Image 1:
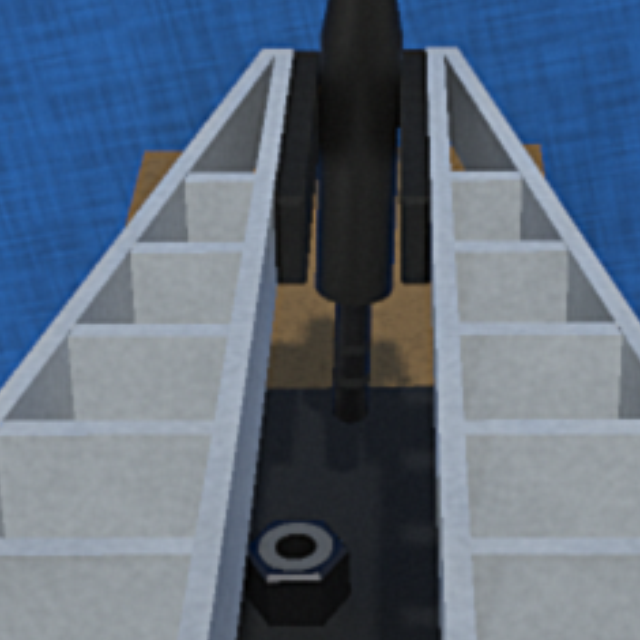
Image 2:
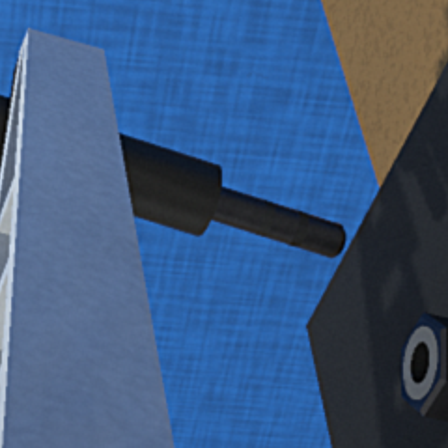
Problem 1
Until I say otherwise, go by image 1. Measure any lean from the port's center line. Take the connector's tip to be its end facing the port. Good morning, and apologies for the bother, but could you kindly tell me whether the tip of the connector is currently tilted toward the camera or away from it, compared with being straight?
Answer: Toward
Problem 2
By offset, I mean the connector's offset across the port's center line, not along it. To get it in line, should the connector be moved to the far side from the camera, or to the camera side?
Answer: To the camera side, 8 mm.
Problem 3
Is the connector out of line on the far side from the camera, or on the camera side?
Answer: On the far side from the camera, 8 mm.
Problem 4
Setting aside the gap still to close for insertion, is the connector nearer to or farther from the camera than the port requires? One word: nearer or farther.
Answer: farther
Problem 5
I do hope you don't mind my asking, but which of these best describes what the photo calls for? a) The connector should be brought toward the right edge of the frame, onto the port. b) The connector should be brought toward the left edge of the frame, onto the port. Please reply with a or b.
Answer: b
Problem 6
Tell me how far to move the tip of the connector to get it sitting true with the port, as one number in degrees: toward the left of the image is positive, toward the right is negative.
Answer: -4°
